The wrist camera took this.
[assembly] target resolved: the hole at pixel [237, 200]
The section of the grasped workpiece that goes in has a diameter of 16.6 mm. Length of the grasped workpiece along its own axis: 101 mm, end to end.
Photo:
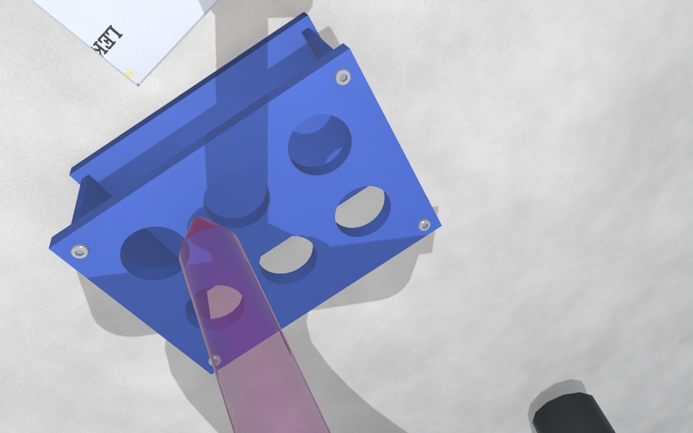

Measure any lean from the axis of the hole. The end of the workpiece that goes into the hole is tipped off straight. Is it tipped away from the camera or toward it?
toward
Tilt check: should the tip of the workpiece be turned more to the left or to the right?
right
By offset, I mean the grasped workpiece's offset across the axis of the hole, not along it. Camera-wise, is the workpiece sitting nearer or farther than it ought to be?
farther
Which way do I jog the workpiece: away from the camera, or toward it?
toward
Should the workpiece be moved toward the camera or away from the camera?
toward the camera
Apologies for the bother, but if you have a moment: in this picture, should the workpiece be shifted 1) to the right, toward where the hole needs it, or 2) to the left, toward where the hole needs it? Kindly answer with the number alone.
1
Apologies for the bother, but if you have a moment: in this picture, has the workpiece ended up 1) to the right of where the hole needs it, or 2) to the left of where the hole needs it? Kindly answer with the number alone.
2
